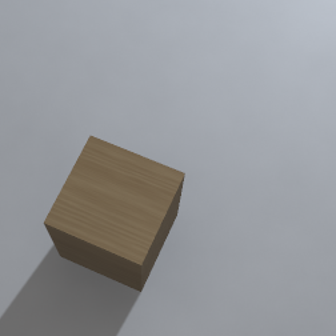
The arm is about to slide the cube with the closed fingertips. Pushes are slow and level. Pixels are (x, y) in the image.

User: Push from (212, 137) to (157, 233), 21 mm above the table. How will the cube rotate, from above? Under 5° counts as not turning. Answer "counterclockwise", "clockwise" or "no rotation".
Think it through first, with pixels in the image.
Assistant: In the image, it goes mostly down.
The center of mass is at (117, 218).
The push's line passes right of the center of mass.
Pushing down, right of the center of mass, turns it clockwise.
Answer: clockwise
